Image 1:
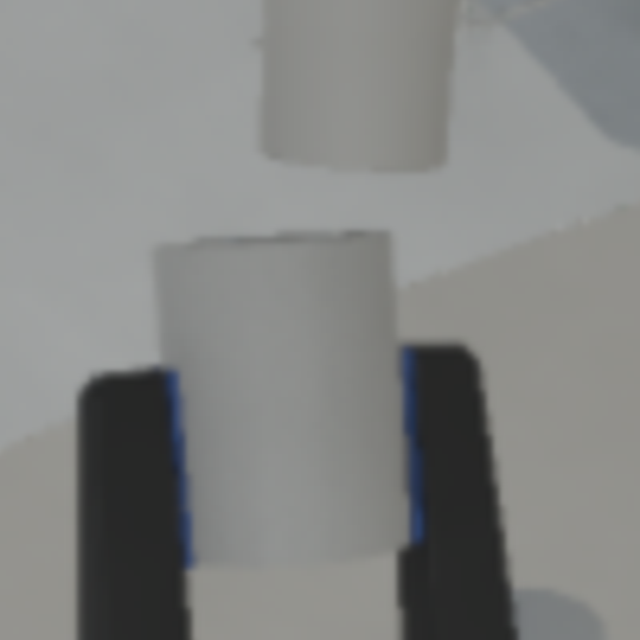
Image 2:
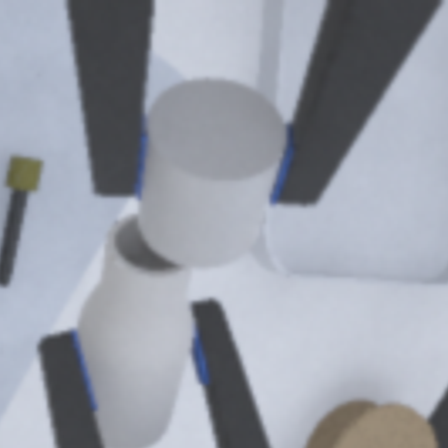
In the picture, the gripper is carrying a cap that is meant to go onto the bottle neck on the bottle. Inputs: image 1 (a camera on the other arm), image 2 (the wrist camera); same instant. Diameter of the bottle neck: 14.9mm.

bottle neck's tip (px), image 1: (352, 159)
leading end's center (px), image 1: (270, 237)
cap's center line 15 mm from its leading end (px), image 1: (284, 421)
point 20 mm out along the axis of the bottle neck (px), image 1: (337, 398)
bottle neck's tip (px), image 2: (151, 243)
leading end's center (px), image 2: (198, 219)
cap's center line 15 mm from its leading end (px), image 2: (208, 167)
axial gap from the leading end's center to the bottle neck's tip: 0.65 cm
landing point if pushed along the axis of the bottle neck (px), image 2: (192, 245)
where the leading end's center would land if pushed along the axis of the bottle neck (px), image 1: (274, 158)
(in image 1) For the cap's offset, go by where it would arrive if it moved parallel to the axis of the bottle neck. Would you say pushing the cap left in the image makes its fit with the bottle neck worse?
Yes
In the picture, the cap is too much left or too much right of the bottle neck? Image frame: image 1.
Too much left
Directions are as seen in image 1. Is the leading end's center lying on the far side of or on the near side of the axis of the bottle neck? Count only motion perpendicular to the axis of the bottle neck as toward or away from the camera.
near side
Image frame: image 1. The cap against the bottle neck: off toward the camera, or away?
toward the camera
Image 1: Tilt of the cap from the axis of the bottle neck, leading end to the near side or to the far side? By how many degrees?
8° to the far side
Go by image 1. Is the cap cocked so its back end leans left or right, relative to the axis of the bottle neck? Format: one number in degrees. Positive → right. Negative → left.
+7
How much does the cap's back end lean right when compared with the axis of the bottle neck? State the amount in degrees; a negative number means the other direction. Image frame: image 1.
+7
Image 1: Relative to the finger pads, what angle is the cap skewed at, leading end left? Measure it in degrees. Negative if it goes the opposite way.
0
